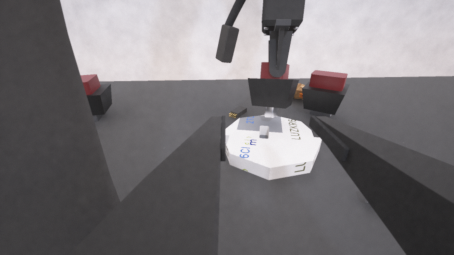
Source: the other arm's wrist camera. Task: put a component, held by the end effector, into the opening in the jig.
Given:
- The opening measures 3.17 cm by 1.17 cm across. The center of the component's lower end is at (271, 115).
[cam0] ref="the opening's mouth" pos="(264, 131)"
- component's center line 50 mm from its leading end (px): (274, 77)
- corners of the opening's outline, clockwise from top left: (260, 125), (268, 126), (269, 139), (259, 138)
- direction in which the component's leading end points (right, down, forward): [-0.04, 0.97, 0.24]
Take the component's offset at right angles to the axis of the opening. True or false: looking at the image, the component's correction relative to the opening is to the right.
False
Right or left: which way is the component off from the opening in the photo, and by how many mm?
Right, 7.3 mm
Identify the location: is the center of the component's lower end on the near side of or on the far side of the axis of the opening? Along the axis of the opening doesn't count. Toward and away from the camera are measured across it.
far side
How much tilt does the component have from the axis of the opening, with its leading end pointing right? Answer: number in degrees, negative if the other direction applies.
0
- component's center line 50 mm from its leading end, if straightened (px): (274, 79)
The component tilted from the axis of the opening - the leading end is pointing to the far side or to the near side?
near side
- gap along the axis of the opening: 0.0102 m
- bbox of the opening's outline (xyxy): [259, 125, 269, 139]
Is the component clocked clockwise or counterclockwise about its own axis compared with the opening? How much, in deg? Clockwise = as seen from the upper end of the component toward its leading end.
clockwise, 16°
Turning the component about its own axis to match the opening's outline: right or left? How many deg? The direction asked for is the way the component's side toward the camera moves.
right, 16°
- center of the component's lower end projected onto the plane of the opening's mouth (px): (270, 122)
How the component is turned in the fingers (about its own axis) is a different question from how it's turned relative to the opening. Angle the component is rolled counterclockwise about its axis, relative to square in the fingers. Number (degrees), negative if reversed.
-16
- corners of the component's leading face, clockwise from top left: (264, 117), (270, 113), (277, 114), (272, 117)
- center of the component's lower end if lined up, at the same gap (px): (264, 124)
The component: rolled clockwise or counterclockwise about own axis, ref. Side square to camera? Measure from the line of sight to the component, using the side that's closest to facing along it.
clockwise
